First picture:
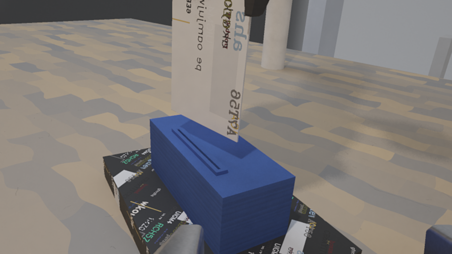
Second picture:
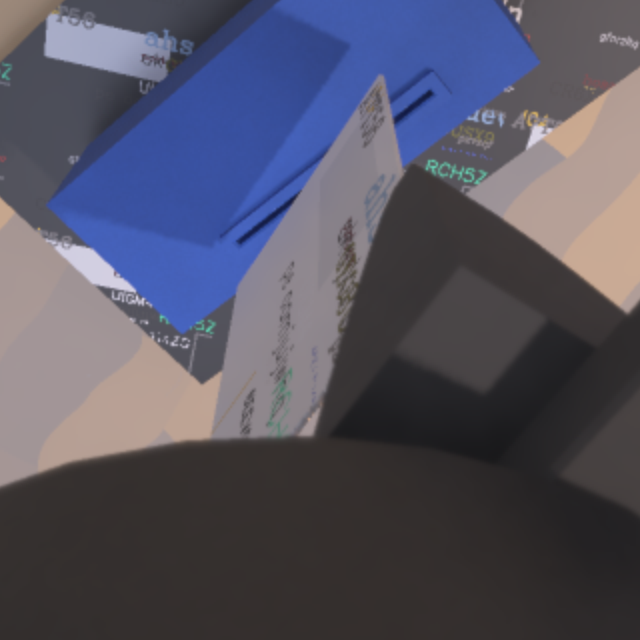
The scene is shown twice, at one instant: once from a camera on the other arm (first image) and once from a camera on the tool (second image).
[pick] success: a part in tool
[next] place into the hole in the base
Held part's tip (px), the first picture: (201, 124)
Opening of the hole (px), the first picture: (196, 146)
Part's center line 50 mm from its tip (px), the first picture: (206, 35)
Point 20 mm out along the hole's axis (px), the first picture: (197, 114)
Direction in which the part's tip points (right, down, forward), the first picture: [-0.08, 0.90, 0.43]
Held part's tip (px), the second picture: (306, 186)
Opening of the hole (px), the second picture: (330, 171)
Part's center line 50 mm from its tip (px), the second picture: (301, 300)
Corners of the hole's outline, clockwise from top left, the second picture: (238, 239), (426, 92), (430, 97), (242, 244)
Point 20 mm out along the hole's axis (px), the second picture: (327, 210)
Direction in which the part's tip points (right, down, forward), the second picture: [-0.01, -0.46, 0.89]
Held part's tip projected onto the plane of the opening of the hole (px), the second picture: (309, 164)
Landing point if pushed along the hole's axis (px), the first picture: (201, 143)
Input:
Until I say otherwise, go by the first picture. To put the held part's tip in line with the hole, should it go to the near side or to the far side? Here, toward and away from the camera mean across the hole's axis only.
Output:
Near side
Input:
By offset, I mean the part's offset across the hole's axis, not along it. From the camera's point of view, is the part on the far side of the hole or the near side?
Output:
The far side
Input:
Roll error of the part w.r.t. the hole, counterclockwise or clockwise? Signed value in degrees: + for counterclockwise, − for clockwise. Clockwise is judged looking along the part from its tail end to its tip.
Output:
17
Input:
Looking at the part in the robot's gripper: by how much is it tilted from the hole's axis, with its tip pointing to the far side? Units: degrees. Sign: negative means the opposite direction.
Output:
2
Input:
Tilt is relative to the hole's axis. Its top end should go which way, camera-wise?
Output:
Away from the camera.
